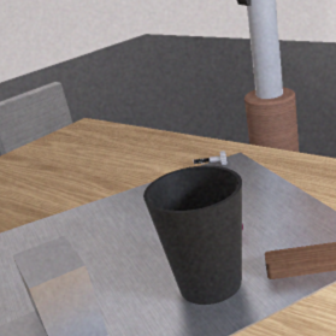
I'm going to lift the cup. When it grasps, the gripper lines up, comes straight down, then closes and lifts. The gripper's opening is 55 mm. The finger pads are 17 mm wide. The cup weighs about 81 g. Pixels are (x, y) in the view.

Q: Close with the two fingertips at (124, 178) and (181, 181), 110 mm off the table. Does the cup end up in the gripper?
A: No.
